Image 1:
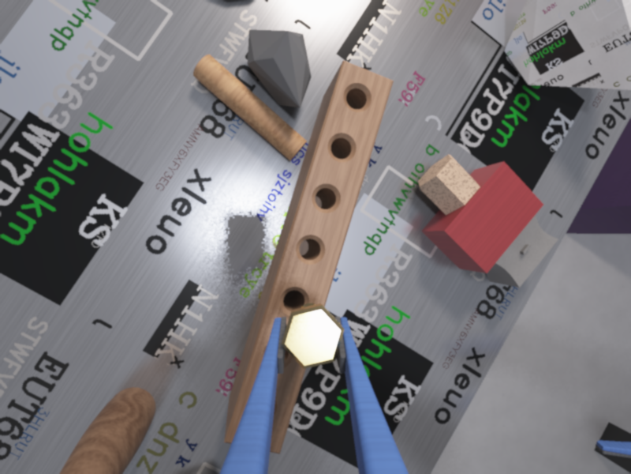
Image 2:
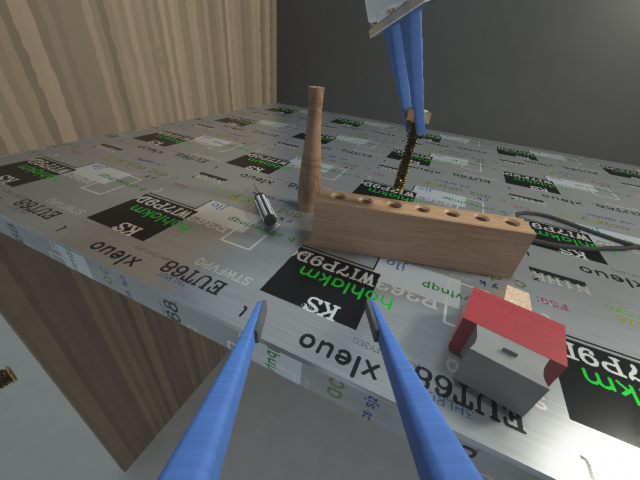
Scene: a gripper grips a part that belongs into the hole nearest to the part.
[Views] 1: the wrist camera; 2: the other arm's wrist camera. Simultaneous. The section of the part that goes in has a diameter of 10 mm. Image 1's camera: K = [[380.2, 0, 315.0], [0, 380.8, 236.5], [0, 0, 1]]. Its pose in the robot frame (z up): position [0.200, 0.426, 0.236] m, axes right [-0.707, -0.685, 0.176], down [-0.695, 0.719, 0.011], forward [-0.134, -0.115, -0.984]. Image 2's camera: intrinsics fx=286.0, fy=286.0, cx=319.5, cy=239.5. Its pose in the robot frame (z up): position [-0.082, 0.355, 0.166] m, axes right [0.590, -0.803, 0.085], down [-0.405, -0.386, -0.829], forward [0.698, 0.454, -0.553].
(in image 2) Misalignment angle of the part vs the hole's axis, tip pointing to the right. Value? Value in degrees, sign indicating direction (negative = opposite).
-2.1

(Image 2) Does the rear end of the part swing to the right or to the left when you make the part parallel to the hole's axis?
Left

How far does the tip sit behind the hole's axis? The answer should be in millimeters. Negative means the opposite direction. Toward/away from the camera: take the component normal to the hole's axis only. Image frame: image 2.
-5.6

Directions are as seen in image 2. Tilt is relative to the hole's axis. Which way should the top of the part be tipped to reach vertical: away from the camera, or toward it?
toward

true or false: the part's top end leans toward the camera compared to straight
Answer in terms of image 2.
false

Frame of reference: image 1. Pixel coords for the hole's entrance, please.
(294, 301)

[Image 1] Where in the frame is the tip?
(310, 313)

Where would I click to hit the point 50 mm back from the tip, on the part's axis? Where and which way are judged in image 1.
(312, 329)

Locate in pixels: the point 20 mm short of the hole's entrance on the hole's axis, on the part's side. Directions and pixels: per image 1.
(300, 309)

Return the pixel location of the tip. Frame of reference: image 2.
(397, 189)

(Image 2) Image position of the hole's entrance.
(393, 204)

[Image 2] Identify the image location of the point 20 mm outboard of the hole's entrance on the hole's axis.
(399, 184)

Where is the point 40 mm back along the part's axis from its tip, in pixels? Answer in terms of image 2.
(411, 143)

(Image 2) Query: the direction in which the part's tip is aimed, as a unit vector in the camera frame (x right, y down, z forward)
[-0.18, 0.90, 0.40]

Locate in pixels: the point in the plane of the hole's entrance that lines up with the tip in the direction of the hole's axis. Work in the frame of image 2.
(393, 206)

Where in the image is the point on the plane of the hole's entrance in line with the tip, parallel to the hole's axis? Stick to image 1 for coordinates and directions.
(304, 306)
